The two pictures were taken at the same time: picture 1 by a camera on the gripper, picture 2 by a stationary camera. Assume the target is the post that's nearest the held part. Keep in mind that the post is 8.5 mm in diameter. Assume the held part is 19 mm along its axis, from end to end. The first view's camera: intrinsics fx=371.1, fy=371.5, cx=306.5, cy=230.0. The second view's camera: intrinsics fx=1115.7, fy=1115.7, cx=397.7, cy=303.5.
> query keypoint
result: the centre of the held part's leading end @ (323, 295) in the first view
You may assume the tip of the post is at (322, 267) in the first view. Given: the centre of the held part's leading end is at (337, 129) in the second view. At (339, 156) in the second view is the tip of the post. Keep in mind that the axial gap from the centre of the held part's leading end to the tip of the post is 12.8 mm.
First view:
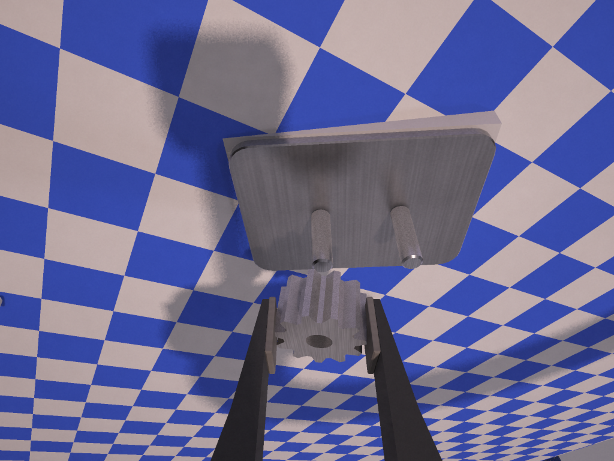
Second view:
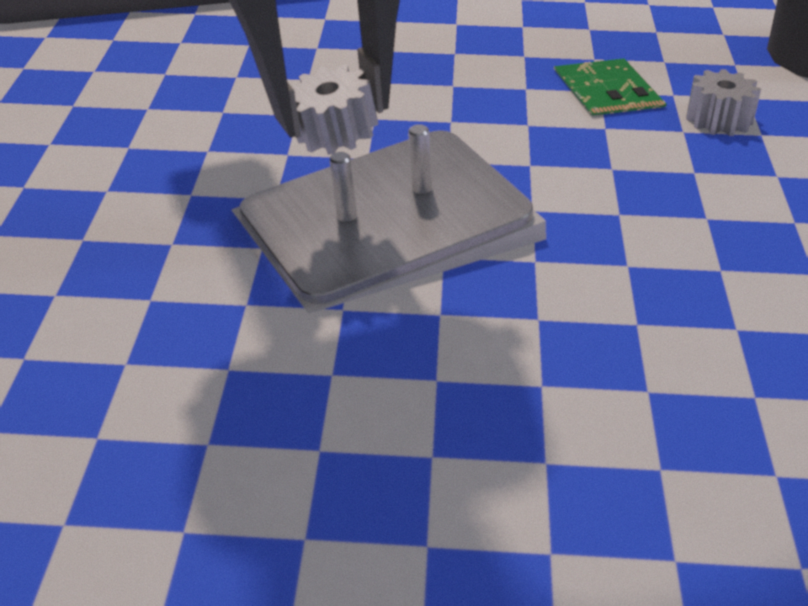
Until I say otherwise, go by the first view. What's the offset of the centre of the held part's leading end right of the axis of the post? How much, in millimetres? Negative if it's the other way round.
-0.1
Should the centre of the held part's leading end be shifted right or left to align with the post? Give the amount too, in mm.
Right, 0.1 mm
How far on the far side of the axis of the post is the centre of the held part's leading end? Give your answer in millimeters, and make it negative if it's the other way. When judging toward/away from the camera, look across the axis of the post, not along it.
+0.9
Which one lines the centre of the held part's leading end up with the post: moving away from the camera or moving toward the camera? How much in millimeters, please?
Toward, 0.9 mm
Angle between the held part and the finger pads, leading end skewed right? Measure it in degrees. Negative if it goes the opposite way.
+6.2
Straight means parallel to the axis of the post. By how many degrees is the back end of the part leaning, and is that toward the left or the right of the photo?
6.2°, toward the left.
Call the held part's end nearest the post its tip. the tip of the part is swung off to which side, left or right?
right
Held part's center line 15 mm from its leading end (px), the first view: (320, 331)
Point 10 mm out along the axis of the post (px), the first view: (323, 287)
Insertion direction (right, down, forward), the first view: [0.00, -0.72, 0.69]
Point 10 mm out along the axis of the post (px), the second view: (337, 134)
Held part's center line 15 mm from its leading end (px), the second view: (329, 96)
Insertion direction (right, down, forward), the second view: [0.07, 0.75, 0.65]
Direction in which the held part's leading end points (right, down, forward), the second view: [0.17, 0.72, 0.68]
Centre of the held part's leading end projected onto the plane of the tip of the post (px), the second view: (340, 157)
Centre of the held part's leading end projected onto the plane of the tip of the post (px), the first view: (322, 268)
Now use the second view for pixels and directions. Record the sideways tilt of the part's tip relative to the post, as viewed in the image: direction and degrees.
Right, 5.9°
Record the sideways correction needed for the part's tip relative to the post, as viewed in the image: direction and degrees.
Left, 5.9°
